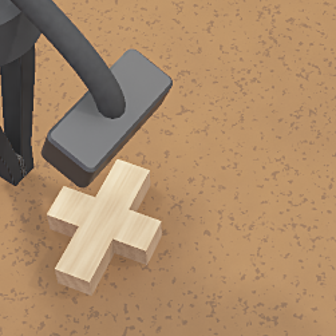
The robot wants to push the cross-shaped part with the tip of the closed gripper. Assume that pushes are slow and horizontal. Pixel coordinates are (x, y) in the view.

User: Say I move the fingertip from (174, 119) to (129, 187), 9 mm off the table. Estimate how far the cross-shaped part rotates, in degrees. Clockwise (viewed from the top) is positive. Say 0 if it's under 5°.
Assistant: 0
